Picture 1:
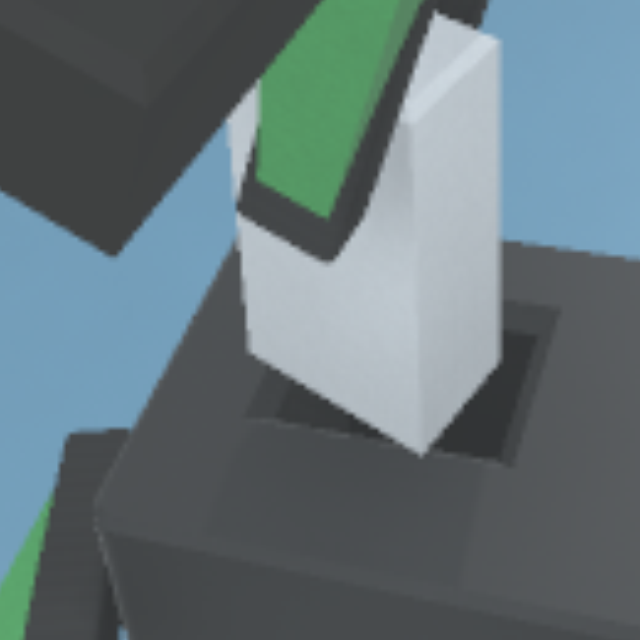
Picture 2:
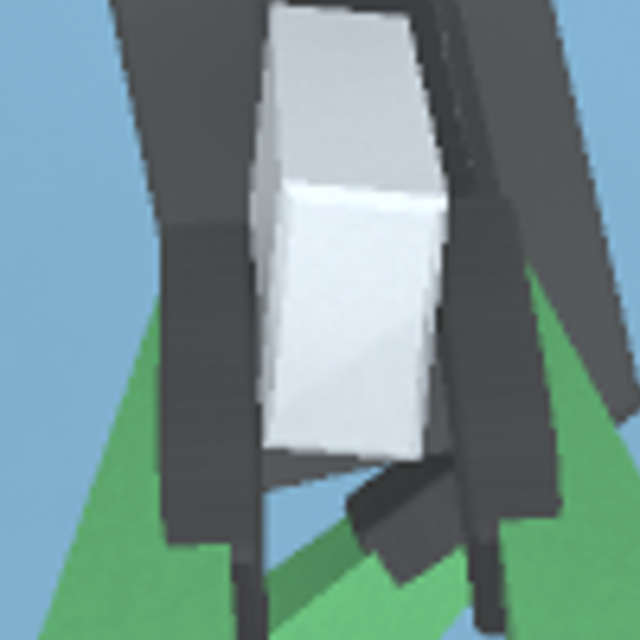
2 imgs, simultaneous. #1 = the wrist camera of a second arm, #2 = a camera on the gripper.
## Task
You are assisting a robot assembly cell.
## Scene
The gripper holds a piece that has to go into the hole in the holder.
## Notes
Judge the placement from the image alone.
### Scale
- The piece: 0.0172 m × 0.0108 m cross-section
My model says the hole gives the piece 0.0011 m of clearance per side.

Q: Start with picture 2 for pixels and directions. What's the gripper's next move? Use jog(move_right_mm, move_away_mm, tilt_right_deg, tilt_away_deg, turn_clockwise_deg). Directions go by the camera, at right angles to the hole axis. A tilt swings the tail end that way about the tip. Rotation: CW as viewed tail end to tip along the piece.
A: jog(4.0, 0.5, -1, -5, -18)

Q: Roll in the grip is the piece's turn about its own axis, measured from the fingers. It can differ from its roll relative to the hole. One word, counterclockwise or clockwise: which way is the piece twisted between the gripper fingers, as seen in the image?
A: clockwise

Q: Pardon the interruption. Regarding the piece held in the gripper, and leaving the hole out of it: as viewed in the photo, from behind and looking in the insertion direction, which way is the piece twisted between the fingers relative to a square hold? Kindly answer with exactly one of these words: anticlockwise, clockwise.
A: clockwise

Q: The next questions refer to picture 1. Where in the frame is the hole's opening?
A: (405, 362)

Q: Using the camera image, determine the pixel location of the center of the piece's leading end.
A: (375, 363)

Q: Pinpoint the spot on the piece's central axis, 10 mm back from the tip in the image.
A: (370, 272)

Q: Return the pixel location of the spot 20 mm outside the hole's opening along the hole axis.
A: (377, 177)

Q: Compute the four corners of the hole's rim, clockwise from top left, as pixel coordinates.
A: (325, 287), (536, 320), (496, 446), (270, 405)

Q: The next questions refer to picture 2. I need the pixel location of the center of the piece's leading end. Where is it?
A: (327, 114)

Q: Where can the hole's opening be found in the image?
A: (376, 99)

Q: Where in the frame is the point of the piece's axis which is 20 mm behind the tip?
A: (340, 229)

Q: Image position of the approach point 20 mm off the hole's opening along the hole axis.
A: (388, 185)

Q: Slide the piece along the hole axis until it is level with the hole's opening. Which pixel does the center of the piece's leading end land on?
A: (326, 98)

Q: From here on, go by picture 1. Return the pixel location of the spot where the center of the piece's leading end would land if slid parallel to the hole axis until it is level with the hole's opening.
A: (380, 398)

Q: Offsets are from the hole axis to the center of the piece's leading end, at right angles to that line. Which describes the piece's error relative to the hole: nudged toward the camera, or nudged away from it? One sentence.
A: It's nudged toward the camera.

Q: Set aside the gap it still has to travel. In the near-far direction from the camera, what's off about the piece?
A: It's too near the camera.
